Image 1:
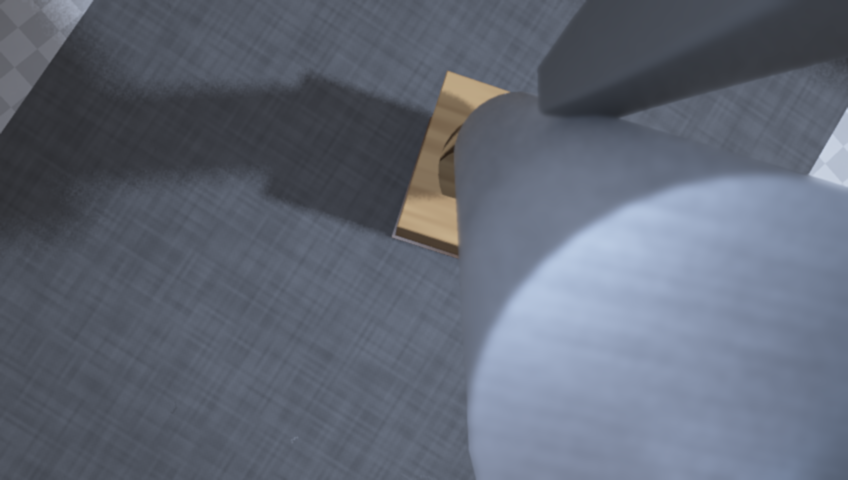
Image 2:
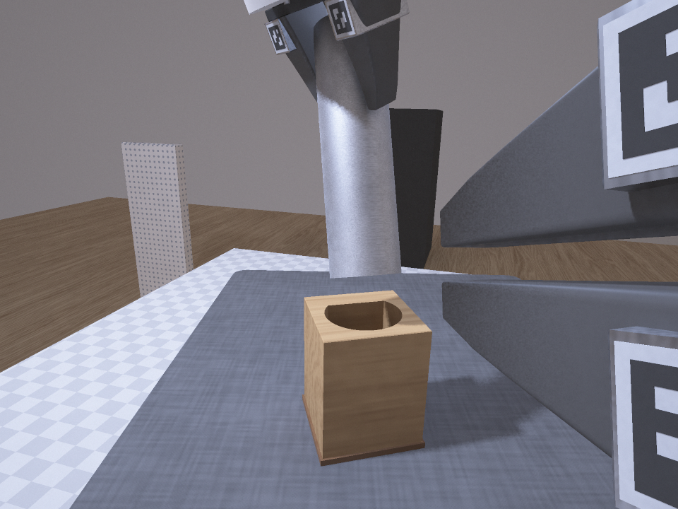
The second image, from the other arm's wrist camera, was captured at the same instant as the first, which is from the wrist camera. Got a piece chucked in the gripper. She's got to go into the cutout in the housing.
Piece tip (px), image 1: (516, 156)
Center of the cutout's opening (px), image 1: (500, 173)
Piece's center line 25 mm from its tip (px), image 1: (527, 170)
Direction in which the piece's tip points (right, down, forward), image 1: [0.04, -0.30, 0.95]
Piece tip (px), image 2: (365, 275)
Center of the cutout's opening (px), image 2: (363, 312)
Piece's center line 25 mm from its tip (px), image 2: (362, 229)
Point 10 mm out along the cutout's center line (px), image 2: (363, 296)
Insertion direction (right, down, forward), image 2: [-0.02, 0.95, 0.30]
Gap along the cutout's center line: 22.9 mm
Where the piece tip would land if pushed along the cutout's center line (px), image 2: (364, 313)
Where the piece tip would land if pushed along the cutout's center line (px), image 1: (501, 168)

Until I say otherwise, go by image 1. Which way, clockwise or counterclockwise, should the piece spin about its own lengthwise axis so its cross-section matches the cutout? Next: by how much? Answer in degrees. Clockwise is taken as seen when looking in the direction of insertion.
6° clockwise

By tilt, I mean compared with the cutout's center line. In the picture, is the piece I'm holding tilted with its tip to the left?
No

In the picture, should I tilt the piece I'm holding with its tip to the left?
Yes

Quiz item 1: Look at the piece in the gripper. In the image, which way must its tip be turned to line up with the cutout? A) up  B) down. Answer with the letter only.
B

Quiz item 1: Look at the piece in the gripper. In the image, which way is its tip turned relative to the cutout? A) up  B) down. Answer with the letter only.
A

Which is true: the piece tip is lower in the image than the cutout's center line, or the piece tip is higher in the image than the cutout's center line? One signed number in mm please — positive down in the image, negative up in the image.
-1.6

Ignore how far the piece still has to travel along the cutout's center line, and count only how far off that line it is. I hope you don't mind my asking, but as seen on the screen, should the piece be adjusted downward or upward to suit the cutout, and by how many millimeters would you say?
Downward, 1.6 mm

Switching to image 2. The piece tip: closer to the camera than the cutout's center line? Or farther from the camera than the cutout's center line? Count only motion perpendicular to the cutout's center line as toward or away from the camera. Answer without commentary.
Closer

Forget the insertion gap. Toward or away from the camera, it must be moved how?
Away from the camera
